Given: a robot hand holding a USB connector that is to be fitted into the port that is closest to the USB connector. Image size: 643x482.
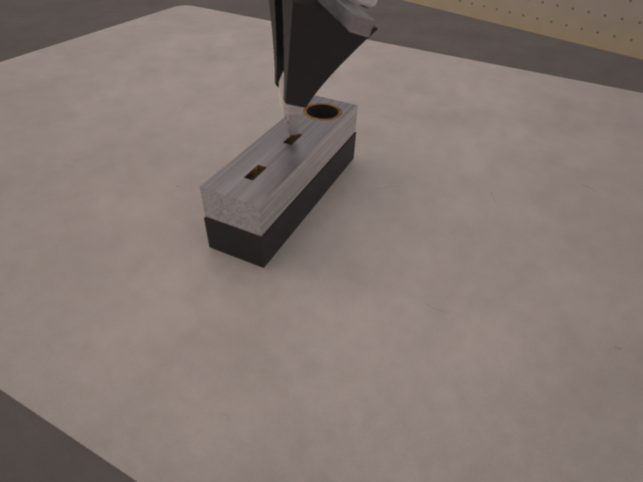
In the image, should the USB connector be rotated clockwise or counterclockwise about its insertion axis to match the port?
clockwise

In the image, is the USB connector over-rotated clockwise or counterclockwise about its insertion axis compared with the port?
counterclockwise
